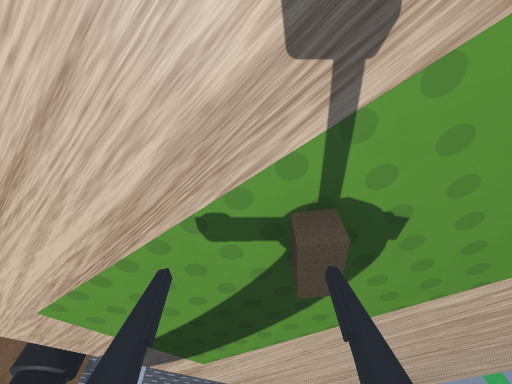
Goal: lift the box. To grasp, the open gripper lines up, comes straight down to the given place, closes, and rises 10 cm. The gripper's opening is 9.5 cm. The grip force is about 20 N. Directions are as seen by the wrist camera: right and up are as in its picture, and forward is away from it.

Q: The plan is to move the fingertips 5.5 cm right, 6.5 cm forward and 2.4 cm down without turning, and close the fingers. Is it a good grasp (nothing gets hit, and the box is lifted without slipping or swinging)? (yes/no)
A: yes

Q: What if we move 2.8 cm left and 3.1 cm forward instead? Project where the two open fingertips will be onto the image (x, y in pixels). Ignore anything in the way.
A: (149, 257) and (275, 255)

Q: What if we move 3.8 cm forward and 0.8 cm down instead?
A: (189, 265) and (310, 263)
